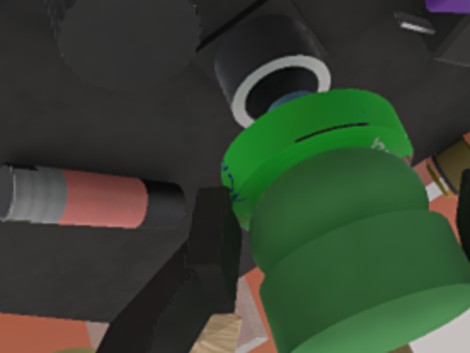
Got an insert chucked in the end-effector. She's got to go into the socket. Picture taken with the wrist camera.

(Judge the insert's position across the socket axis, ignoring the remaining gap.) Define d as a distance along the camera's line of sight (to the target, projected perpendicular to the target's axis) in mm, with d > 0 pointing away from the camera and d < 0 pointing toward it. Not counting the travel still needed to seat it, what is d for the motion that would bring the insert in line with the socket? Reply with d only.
8.4
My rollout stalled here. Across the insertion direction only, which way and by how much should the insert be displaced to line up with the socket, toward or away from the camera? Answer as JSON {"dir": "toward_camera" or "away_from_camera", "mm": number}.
{"dir": "away_from_camera", "mm": 8.4}
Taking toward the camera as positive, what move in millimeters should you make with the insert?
-8.4 mm
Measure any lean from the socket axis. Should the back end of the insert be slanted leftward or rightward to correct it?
It should be slanted rightward.
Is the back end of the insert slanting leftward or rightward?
It slants leftward.
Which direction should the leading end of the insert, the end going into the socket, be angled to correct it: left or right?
left
